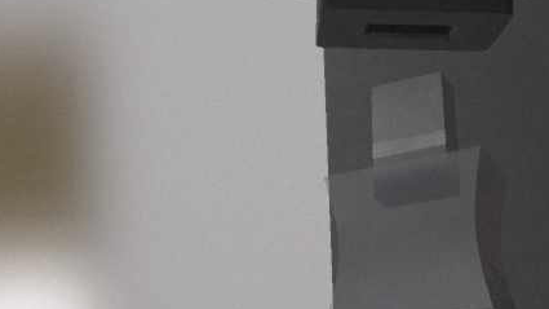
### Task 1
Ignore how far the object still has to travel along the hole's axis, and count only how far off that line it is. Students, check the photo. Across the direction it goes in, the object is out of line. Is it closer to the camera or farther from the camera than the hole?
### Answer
Closer
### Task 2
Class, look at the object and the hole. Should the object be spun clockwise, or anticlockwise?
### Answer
clockwise
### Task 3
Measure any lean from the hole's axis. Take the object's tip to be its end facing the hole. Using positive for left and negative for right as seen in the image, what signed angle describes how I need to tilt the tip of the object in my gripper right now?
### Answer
-2°
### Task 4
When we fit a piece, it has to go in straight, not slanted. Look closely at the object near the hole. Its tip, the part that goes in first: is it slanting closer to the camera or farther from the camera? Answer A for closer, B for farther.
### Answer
B
